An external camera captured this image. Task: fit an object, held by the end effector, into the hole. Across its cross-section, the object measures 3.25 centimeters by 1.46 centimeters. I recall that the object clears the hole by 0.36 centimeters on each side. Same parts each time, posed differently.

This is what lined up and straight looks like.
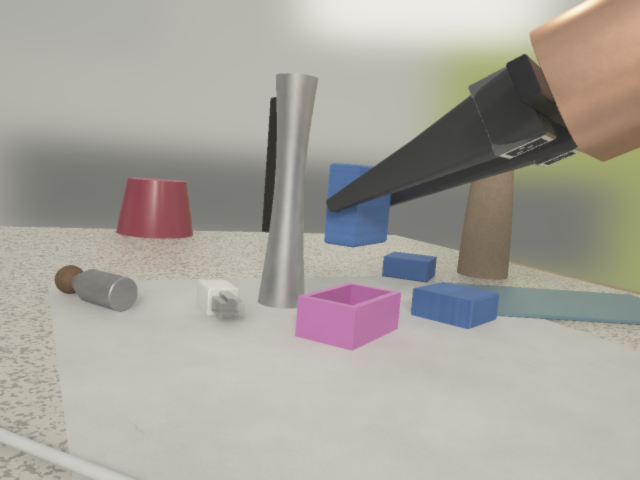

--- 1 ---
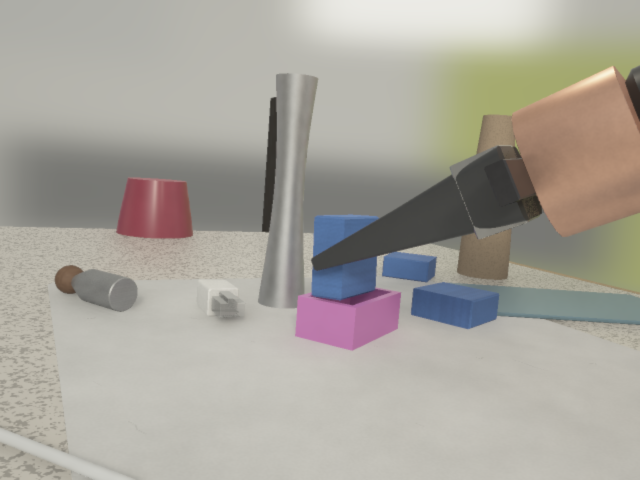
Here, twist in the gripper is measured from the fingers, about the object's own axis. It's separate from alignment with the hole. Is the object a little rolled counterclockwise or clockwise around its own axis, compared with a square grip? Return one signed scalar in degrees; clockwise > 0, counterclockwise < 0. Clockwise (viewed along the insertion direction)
0
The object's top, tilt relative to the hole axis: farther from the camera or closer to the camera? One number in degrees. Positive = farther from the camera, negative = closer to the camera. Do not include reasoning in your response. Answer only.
2
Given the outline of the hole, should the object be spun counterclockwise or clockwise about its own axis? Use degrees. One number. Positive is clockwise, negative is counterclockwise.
0
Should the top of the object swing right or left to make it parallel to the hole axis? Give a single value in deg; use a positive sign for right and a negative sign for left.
2
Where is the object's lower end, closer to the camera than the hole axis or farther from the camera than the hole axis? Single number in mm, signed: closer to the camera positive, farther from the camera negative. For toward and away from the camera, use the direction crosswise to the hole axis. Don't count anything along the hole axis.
6

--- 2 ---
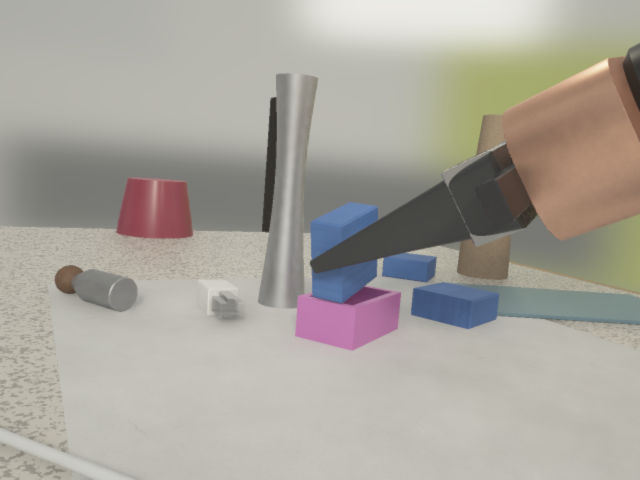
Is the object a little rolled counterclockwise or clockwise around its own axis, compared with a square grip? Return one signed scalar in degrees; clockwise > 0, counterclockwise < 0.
0
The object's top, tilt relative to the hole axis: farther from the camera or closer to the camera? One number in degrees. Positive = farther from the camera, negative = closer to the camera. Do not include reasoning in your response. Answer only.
-13
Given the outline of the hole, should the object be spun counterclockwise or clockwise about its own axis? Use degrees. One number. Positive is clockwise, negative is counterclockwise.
0
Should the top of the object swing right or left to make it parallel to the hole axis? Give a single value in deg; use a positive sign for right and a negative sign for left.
5
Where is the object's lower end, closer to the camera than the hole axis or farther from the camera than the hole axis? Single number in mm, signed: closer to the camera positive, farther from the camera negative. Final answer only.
6

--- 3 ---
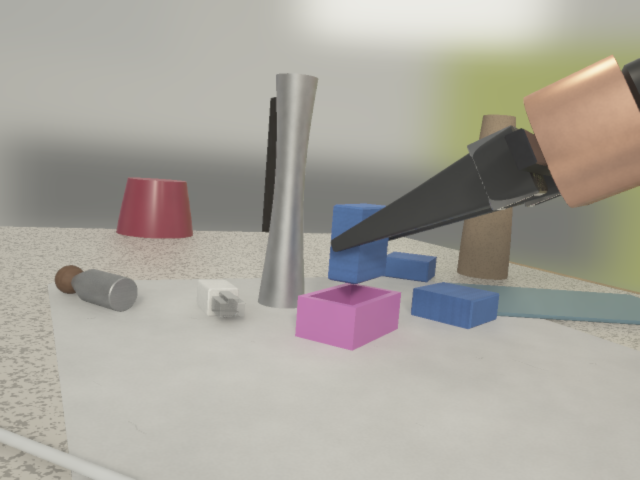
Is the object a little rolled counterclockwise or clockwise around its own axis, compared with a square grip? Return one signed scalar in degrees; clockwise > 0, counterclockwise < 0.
0
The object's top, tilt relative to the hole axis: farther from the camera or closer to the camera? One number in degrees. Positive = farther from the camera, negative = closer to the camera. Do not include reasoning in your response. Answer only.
0
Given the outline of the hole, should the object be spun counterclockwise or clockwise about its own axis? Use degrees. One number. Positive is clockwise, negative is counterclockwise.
2
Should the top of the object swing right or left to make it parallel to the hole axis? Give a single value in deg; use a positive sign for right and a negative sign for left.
0
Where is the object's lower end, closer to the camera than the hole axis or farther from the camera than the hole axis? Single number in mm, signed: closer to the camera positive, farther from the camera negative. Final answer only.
-13

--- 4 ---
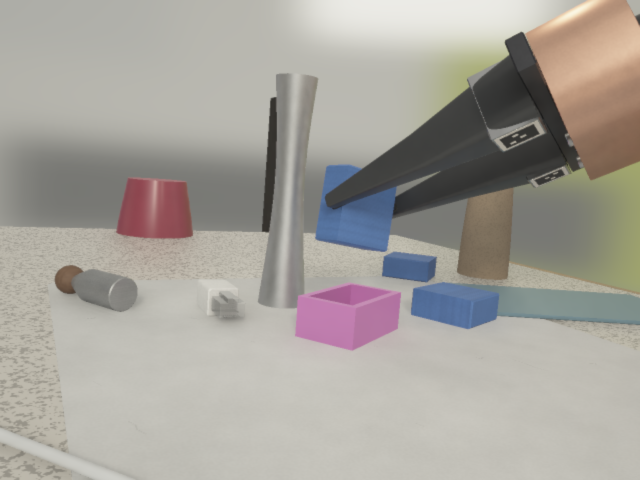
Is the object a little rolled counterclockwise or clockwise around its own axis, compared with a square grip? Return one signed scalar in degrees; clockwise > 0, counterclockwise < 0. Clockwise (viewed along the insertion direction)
18
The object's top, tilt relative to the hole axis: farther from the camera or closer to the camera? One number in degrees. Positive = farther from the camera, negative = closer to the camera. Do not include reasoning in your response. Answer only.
10
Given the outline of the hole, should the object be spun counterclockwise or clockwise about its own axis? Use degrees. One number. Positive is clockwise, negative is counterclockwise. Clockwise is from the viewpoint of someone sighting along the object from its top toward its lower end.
-18
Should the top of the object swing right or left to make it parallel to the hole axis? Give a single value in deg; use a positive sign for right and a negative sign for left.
-4
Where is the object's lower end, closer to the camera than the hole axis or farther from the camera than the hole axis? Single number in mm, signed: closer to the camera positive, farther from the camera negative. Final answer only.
-6

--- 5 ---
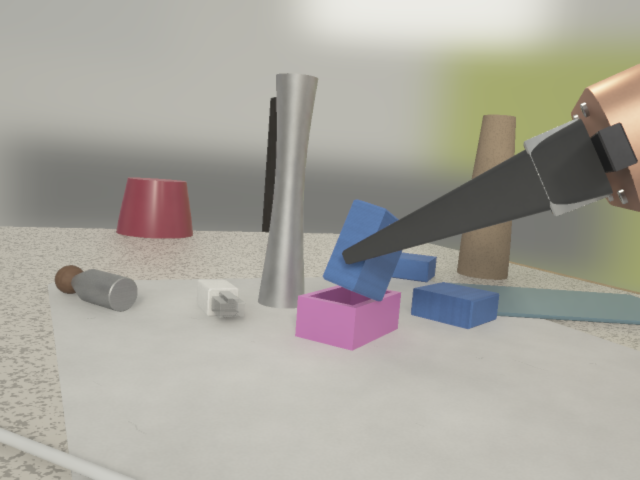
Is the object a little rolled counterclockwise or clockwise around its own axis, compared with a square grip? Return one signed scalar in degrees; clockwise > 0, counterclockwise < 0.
12
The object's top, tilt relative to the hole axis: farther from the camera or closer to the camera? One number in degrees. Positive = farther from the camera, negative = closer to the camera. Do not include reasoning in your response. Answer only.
11
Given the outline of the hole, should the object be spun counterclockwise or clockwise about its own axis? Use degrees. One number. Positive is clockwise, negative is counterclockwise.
1
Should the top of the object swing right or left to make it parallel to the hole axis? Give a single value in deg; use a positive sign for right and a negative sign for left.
-17
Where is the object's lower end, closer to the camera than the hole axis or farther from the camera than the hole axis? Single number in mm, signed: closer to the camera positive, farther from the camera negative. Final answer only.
22

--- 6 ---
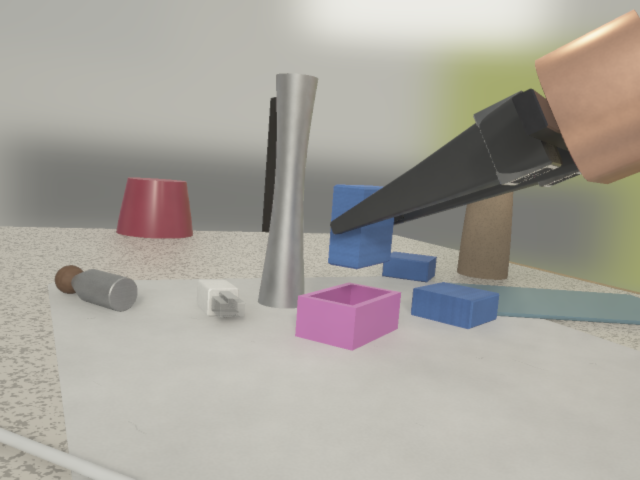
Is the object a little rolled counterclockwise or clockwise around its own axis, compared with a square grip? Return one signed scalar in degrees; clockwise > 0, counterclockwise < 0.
0
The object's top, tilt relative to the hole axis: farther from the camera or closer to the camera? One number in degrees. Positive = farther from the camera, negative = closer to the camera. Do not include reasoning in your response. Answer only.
0
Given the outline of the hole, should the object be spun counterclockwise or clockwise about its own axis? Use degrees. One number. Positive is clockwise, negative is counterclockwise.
0
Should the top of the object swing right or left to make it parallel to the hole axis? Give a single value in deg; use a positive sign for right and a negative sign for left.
0
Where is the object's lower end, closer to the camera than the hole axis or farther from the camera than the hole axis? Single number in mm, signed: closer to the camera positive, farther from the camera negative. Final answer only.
1
